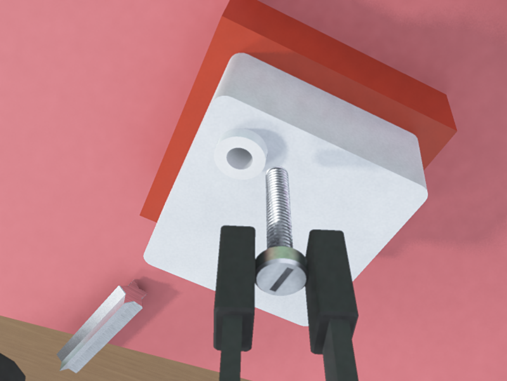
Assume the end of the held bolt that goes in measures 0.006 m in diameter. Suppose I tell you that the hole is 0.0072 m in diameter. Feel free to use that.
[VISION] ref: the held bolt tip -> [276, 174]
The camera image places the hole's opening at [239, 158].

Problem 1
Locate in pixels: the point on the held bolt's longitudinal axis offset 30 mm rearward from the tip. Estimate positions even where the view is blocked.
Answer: [280, 259]
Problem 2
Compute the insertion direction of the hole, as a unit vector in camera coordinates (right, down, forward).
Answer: [0.14, -0.62, 0.78]
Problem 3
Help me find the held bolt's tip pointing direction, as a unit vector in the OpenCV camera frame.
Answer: [0.01, -0.63, 0.78]
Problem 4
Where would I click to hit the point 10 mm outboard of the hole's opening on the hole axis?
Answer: [233, 181]
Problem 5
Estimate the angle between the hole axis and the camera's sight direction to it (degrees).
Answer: 37 degrees
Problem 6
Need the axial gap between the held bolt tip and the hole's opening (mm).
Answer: 4.0 mm
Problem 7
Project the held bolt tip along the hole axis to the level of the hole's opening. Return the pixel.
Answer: [278, 165]
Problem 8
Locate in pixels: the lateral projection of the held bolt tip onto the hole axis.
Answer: [237, 167]
